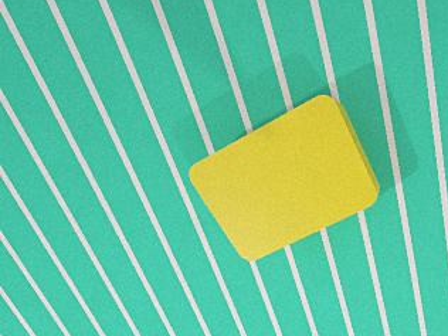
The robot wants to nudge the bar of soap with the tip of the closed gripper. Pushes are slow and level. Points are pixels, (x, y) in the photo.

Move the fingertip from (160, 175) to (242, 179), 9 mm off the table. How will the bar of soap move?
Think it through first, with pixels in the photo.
In the photo, it goes mostly right.
The center of mass is at (290, 183).
The push's line passes through the center of mass.
Pushing right, through the center of mass, slides it with almost no turn.
Answer: It slides along with almost no turn.
